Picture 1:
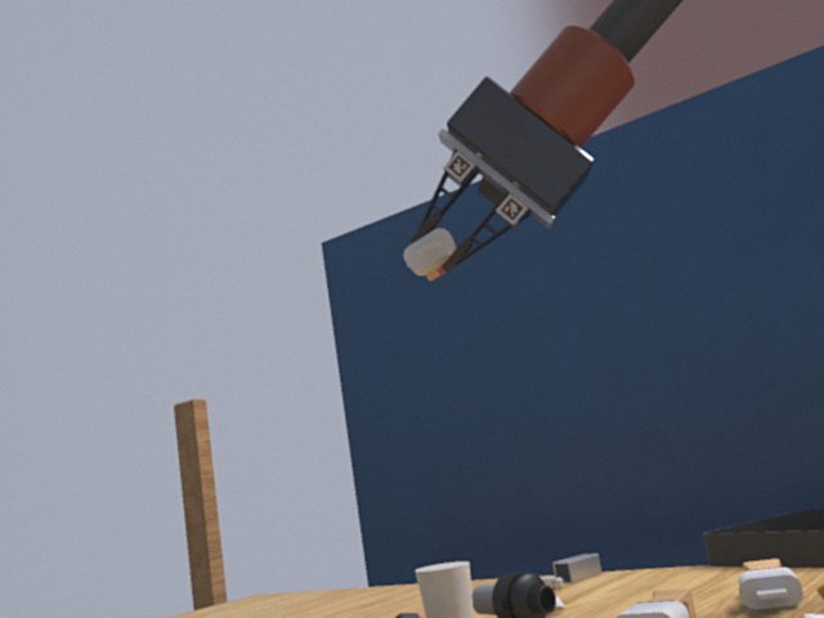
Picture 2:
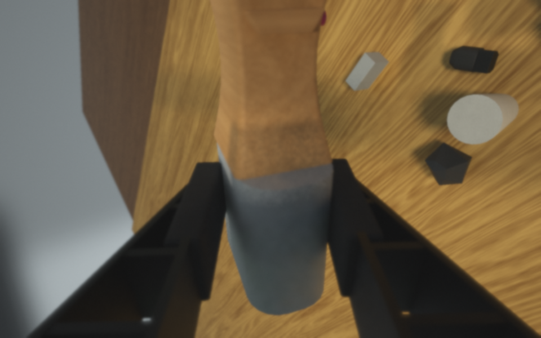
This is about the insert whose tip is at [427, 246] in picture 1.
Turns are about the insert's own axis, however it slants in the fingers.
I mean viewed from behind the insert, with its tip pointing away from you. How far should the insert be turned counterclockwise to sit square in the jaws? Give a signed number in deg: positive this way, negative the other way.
-18
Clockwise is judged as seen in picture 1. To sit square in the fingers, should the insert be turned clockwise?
no
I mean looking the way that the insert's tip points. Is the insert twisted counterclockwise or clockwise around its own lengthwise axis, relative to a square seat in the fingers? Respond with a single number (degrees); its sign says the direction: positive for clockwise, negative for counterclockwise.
-18
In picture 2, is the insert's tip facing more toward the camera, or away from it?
away
